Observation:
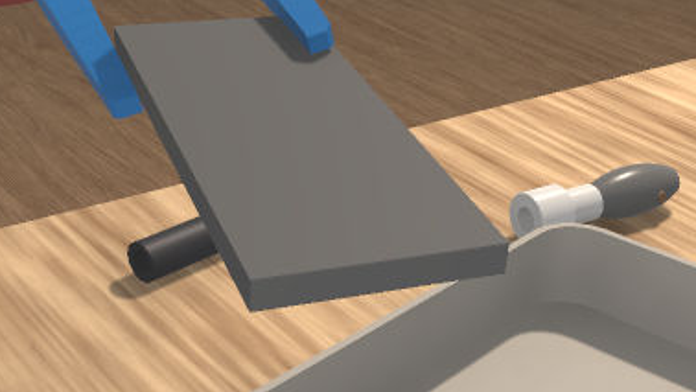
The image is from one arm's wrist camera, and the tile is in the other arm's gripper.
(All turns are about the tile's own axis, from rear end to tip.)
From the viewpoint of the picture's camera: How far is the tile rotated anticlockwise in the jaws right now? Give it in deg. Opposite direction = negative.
-15
